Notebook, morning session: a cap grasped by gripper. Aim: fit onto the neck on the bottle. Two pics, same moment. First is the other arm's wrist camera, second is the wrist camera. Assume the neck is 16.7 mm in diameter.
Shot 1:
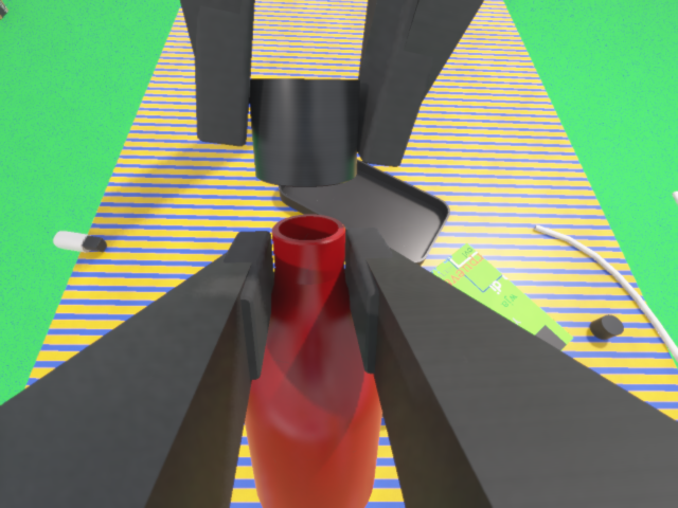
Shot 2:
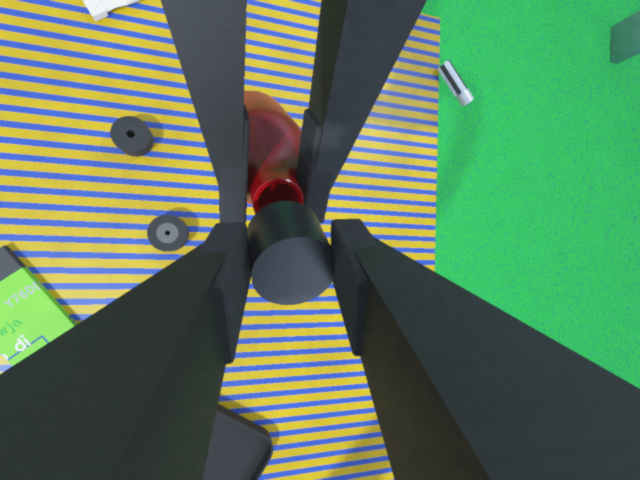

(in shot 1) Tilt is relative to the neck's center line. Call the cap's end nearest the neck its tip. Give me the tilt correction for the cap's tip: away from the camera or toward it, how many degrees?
Away from the camera, 2°
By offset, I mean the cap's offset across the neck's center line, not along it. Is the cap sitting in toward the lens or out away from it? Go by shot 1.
out
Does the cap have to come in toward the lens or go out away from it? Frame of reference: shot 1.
in
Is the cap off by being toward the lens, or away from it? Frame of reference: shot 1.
Away from the lens, 5.1 mm.
